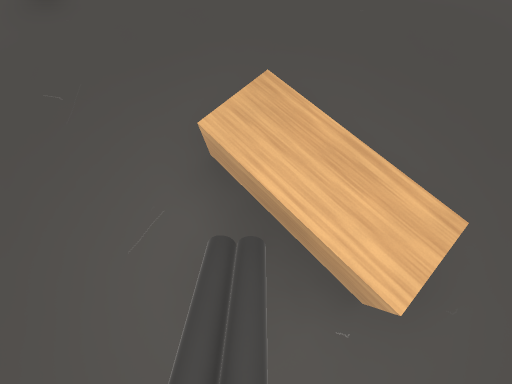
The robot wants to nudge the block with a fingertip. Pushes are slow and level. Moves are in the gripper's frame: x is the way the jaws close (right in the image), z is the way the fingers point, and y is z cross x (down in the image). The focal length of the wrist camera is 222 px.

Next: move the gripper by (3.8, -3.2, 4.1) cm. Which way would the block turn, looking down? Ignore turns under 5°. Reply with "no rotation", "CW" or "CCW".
CW

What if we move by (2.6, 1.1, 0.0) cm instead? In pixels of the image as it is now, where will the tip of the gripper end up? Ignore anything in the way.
(291, 271)

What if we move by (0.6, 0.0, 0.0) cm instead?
(250, 254)
